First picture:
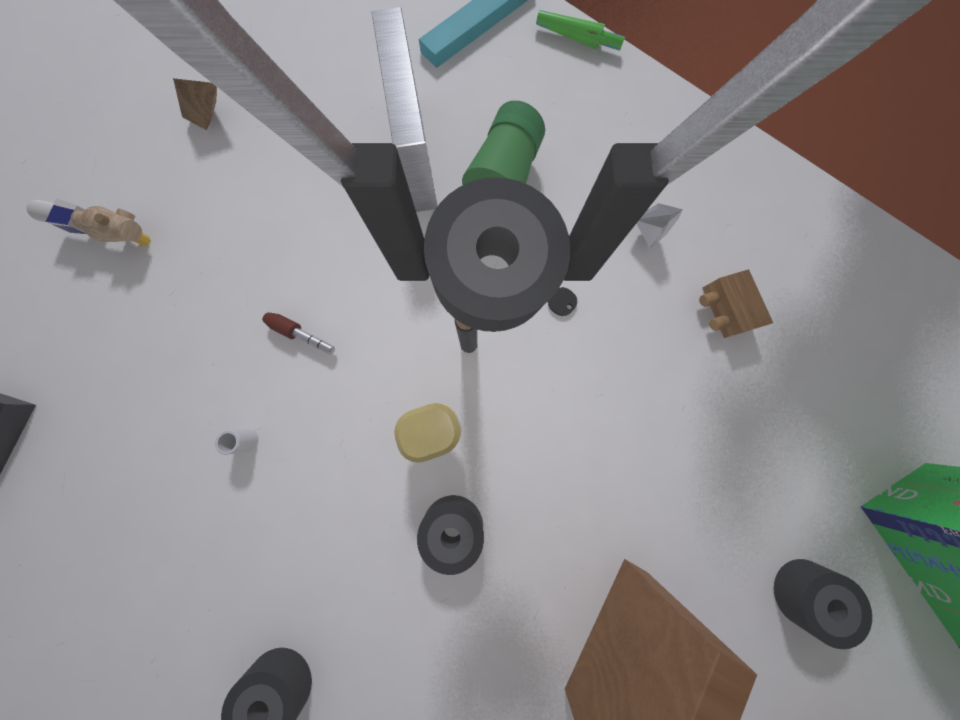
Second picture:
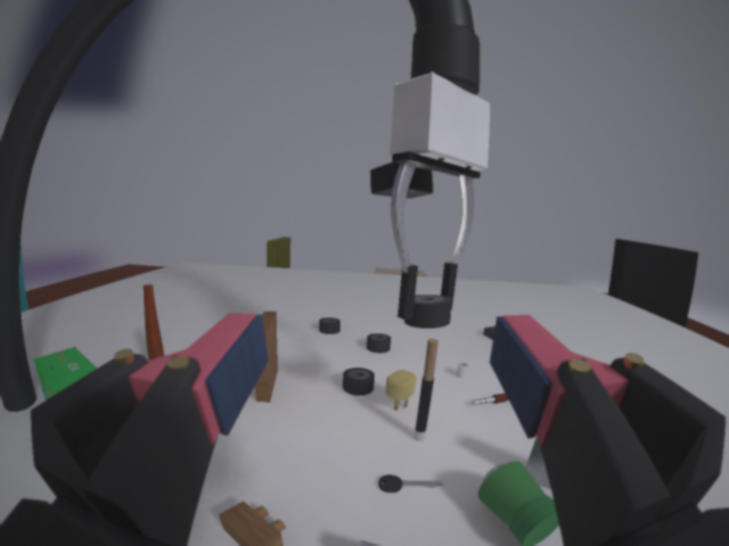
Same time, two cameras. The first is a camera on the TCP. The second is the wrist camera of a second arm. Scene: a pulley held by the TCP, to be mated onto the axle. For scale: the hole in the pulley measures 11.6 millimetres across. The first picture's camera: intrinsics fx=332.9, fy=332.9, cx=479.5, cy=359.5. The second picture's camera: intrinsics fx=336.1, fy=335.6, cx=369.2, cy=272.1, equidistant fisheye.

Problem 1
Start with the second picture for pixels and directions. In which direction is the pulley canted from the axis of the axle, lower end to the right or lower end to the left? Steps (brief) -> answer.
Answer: Lower end at (427, 322)
10 mm back along its center line: (427, 310)
If it were straight, that would be at (428, 310)
The difference has a component of 1.0 px to the left
At about 1.21 px/mm, that's 1.0 / 1.21 = 0.8 mm
Its back end leans asin(0.8 / 10) = 5° that way, so its lower end points to the right
=> right

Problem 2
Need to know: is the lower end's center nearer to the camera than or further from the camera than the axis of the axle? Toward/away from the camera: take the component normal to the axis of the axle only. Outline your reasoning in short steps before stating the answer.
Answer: The second picture: lower end at (427, 322), axle at (433, 340)
The first picture: lower end at (492, 272), axle at (462, 293)
Let g be the gap along the axis, d the offset away from the second picture's camera, and s the offset to the right in the second picture
s ≈ -6.7 mm
In the second picture it looks 14.6 mm out along the axis: 0.94 g + 0.35 d = 14.6
In the first picture it looks 10.4 mm across the axis (right is positive): -0.83 d - 0.55 s = 10.4
Solving: g = 18.5 mm, d = -8.1 mm
=> nearer
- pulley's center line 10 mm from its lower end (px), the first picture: (494, 261)
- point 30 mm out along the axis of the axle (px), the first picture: (458, 256)
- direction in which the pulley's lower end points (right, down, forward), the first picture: [-0.04, 0.08, 1.00]
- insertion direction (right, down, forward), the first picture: [-0.01, 0.16, 0.99]
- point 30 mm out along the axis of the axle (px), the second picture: (436, 307)
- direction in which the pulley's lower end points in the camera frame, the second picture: [0.02, 0.99, 0.12]
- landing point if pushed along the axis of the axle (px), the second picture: (424, 343)
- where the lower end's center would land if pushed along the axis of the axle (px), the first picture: (490, 293)
